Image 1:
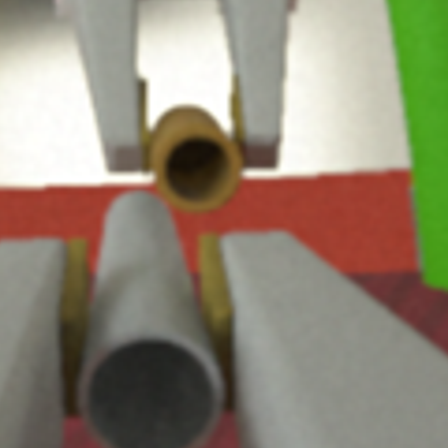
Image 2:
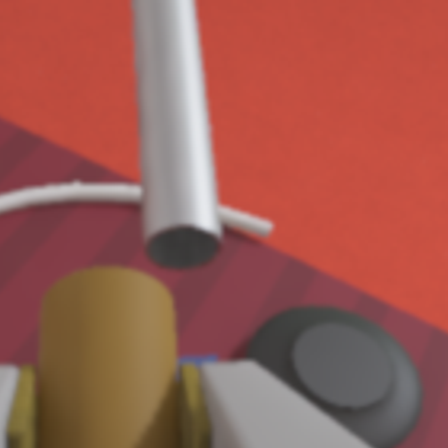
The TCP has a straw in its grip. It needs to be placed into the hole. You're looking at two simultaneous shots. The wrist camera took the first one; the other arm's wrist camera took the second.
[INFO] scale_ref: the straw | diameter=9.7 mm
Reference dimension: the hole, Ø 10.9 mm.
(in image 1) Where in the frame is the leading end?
(139,223)
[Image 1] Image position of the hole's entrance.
(197,169)
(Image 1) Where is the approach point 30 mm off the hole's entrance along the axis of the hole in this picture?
(211,204)
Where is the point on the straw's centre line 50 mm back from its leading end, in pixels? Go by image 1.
(143,286)
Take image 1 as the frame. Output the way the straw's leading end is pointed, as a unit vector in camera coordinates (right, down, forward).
[-0.01, 0.03, 1.00]
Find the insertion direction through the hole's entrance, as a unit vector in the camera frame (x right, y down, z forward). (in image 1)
[-0.01, -0.04, 1.00]
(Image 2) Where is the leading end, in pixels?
(183,248)
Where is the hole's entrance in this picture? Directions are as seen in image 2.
(107,306)
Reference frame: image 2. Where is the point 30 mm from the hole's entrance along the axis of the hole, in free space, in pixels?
(104,124)
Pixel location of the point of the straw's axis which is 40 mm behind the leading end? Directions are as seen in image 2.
(165,35)
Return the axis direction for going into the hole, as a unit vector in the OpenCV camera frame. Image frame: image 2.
[0.01, 0.74, -0.67]
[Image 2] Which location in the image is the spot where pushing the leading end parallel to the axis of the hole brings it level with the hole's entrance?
(190,336)
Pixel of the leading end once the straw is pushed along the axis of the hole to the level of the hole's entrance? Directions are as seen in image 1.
(138,206)
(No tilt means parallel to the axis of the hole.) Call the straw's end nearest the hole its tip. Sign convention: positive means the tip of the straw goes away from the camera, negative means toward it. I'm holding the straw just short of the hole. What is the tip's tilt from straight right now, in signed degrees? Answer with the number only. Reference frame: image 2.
4.2
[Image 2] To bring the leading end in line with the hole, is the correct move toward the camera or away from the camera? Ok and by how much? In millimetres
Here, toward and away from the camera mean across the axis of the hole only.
toward, 6.3 mm
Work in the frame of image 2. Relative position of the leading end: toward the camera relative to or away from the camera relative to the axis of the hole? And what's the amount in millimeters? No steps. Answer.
away, 6.3 mm
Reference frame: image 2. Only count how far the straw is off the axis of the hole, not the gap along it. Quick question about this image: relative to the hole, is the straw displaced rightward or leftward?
It's displaced rightward.
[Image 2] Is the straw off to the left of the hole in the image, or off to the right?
It's off to the right.
